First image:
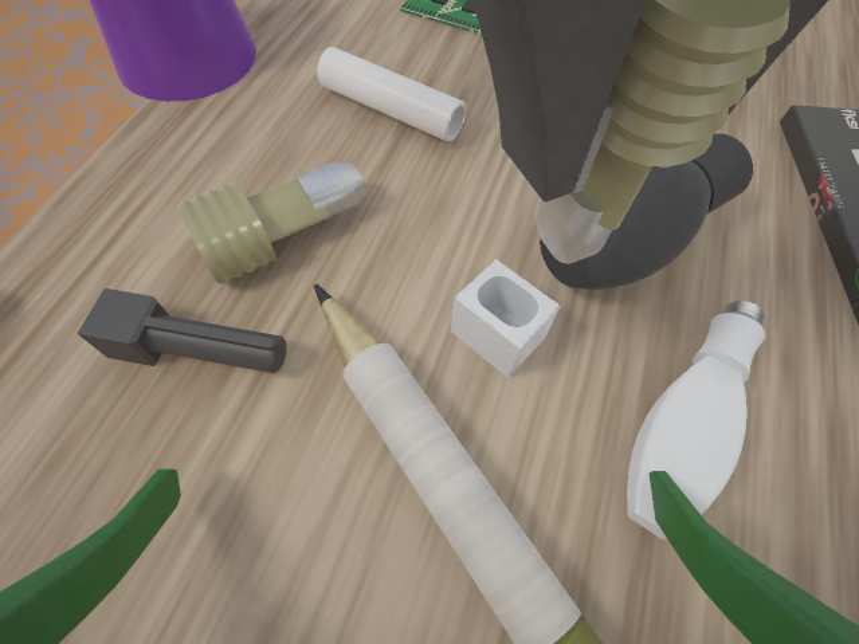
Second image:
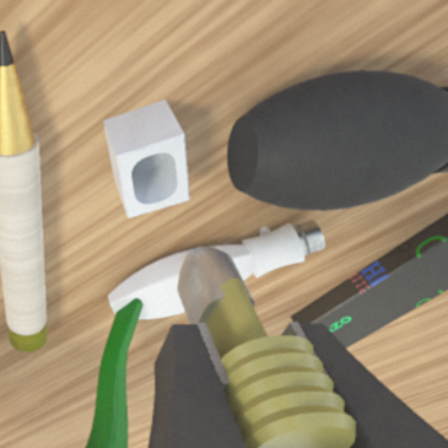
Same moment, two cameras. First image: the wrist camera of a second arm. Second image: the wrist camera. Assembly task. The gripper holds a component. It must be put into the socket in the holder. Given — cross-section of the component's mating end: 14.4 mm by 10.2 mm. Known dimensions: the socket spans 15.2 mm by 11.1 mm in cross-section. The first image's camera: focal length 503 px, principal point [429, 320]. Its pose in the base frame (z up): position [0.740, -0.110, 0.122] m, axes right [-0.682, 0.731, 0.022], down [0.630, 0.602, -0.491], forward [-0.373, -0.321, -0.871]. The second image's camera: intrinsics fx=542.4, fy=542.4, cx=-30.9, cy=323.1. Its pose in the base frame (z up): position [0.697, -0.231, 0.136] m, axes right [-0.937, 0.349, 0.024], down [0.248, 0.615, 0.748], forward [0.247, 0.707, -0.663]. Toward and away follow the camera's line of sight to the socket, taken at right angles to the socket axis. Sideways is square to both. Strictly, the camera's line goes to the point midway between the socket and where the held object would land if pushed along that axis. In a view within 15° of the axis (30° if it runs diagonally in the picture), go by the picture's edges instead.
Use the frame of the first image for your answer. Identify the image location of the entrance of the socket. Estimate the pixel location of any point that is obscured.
[507, 300]
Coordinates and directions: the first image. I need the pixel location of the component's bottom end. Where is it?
[562, 241]
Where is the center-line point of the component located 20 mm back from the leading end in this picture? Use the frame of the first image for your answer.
[595, 166]
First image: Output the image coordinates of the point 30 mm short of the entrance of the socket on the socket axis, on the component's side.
[531, 220]
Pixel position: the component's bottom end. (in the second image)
[198, 263]
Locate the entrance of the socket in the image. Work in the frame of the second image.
[154, 179]
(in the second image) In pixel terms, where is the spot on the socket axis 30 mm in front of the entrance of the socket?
[188, 257]
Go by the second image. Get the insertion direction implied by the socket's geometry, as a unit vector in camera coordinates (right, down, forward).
[-0.02, -0.75, 0.66]
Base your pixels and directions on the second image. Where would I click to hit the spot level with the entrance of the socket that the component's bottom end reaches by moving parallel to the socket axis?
[168, 196]
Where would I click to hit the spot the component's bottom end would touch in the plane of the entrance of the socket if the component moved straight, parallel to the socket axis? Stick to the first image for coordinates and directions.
[535, 309]
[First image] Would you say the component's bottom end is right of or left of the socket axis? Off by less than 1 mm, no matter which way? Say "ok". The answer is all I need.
right
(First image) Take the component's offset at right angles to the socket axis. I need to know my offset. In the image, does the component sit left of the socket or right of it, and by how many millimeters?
Right of it, 7.1 mm
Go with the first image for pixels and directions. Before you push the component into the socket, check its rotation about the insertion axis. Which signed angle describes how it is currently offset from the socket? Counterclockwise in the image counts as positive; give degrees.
-22°
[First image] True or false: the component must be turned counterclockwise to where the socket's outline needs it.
True
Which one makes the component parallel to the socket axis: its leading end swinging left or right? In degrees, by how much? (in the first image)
1 deg right
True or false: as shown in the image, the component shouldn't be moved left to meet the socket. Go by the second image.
False
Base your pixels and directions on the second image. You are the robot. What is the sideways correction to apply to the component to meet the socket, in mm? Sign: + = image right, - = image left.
-1.4 mm
